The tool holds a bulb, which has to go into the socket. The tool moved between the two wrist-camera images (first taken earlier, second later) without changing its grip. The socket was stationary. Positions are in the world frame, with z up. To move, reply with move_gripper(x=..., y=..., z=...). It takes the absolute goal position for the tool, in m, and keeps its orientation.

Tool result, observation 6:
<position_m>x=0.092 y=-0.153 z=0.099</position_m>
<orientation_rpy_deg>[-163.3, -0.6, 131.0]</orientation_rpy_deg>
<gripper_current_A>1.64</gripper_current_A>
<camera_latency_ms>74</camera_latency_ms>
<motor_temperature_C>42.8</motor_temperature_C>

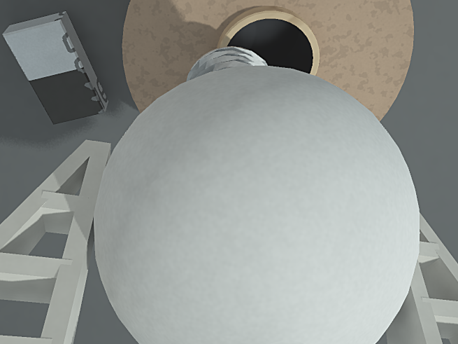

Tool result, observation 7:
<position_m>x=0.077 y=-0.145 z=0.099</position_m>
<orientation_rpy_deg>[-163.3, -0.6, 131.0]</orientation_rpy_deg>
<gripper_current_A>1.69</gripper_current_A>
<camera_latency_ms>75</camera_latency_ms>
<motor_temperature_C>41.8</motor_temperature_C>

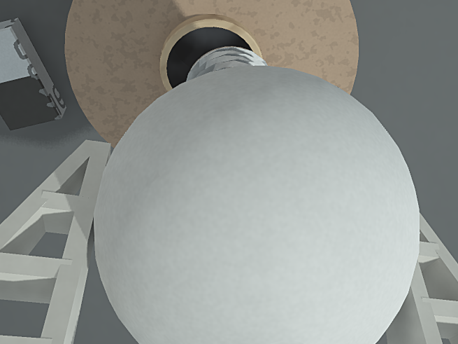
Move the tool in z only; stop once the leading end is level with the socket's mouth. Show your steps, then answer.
Now at x=0.077 y=-0.145 z=0.099
Move by x=0.000 y=0.000 z=-0.012
x: 0.077 + 0.000 = 0.077
y: -0.145 + 0.000 = -0.145
z: 0.099 - 0.012 = 0.087
Answer: move_gripper(x=0.077, y=-0.145, z=0.087)

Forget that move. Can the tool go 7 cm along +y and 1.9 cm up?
move_gripper(x=0.077, y=-0.075, z=0.118)
